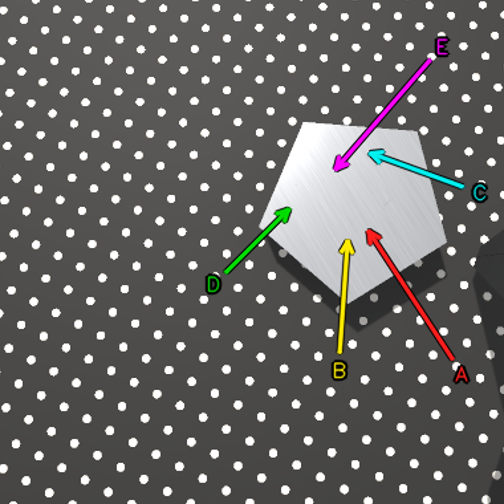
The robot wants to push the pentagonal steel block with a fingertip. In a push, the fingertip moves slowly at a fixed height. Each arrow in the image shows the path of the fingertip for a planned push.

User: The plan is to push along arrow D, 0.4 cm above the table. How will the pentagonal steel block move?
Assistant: It slides, and turns clockwise by about 20° (seen from above).
